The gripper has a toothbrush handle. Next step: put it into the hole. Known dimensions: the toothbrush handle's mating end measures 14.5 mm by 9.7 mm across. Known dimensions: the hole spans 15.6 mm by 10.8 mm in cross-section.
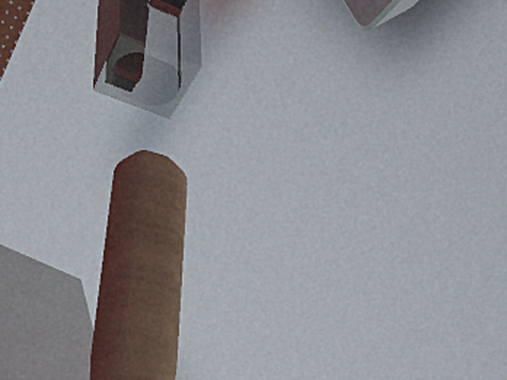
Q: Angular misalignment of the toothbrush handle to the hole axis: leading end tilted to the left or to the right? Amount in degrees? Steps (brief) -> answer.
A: Leading end at (151,164)
30 mm back along its center line: (140,290)
If it were straight, that would be at (150,293)
The difference has a component of 10.6 px to the left
At about 5.72 px/mm, that's 10.6 / 5.72 = 1.9 mm
Its tail end leans asin(1.9 / 30) = 4° that way, so its leading end points to the right
=> Right, 4°

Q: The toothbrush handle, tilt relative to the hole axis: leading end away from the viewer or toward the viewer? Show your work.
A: If it were straight, the toothbrush handle would be seen about 44° from end-on
It's seen about 43° from end-on
Its tail end leans 44 - 43 = 1° toward the viewer, so its leading end points away from the viewer
=> Away

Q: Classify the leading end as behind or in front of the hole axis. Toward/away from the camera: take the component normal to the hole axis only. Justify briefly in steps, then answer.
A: Leading end at (151,164), hole at (146,80)
Gap along the axis ≈ 26.9 mm
Pushed straight in, it lands at (152,68)
Its miss has a component of 11.6 px toward the viewer
Scale that way ≈ 4.27 px/mm
Offset = 11.6 / 4.27 = 2.7 mm
=> In front

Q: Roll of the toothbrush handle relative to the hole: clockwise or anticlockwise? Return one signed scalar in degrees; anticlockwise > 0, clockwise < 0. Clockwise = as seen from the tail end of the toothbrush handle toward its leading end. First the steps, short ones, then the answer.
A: Across its leading end, its midline runs from (130,158) to (172,170)
Matched to the hole, that would run from (131,156) to (171,172)
So it's rolled about 7° anticlockwise
=> +7
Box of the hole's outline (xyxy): [111, 52, 181, 105]
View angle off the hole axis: 38°
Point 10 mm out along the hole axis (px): (145,113)
